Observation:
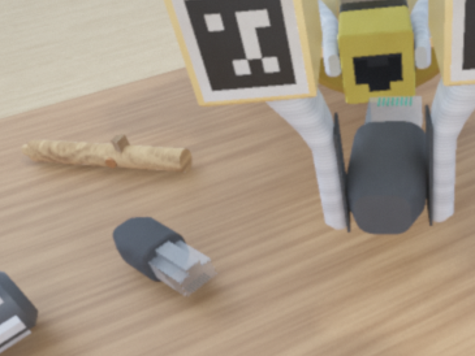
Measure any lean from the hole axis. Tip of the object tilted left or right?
Right
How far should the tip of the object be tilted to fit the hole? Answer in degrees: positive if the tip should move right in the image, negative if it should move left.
-7°
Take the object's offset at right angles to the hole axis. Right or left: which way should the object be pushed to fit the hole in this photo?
It should be pushed to the left.
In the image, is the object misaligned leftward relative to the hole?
No
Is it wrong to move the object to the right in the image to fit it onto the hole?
Yes
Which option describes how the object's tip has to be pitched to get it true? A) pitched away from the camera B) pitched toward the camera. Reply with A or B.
A
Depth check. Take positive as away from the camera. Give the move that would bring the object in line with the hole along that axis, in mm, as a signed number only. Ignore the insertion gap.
-1
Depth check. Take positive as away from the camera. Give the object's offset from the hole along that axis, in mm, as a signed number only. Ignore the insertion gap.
+1
